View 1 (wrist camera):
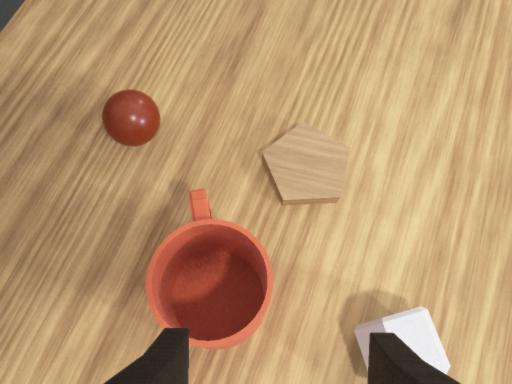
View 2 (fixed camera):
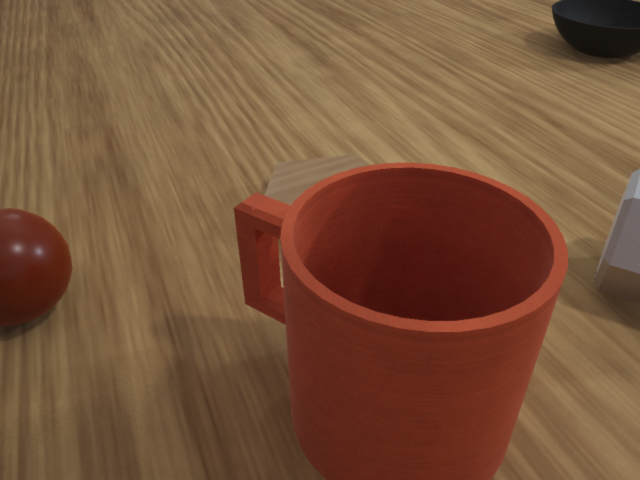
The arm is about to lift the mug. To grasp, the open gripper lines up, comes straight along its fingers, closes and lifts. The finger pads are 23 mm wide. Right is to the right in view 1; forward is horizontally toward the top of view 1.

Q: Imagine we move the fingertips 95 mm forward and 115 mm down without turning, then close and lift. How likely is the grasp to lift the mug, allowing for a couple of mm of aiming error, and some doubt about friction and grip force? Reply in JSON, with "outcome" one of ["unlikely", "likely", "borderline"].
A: {"outcome": "unlikely"}
